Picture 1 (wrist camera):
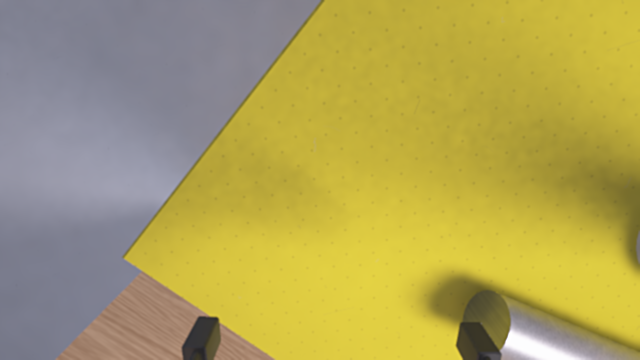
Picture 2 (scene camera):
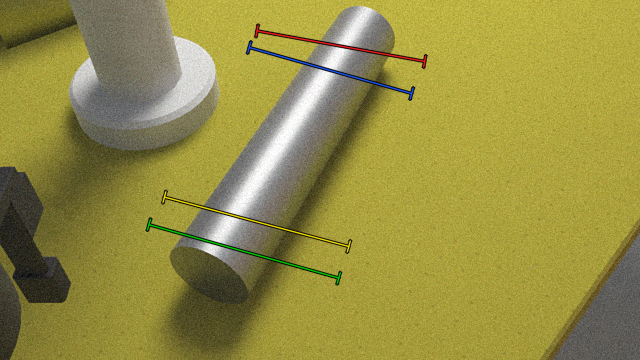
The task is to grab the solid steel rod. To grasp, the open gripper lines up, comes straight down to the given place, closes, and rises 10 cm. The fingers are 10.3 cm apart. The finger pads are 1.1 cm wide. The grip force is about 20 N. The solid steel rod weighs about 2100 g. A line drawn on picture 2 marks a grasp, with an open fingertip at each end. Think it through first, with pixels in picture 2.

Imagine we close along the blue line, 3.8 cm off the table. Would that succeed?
Open fingertips: (249, 47) and (411, 93)
Way in: clear.
The fingers overlap it by 0.4 cm from their tips.
They meet a corner or a slope.
That's too steep for friction to hold.
Answer: No.
